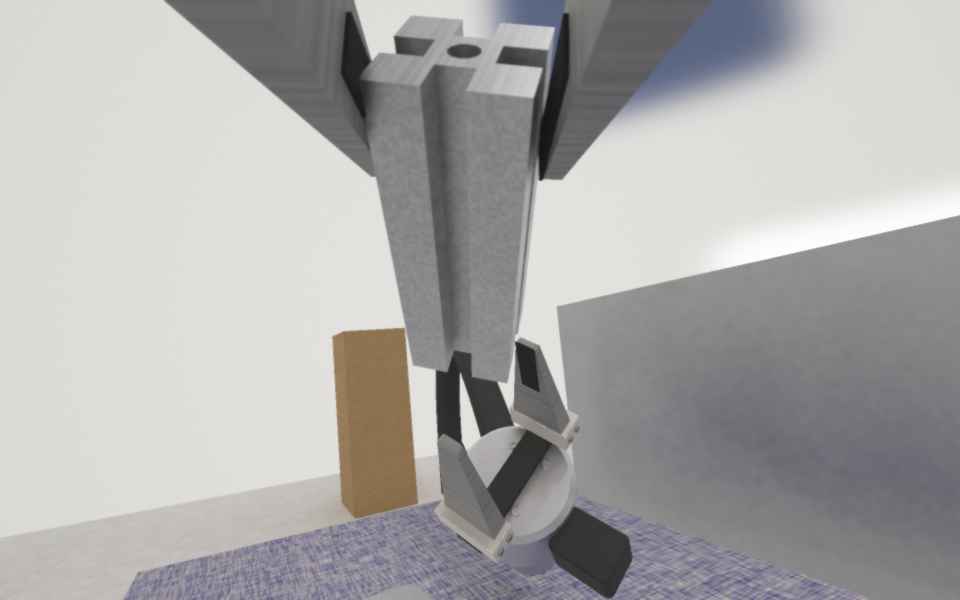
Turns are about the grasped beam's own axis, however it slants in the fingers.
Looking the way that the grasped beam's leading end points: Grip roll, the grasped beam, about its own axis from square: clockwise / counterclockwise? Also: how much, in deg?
10° clockwise
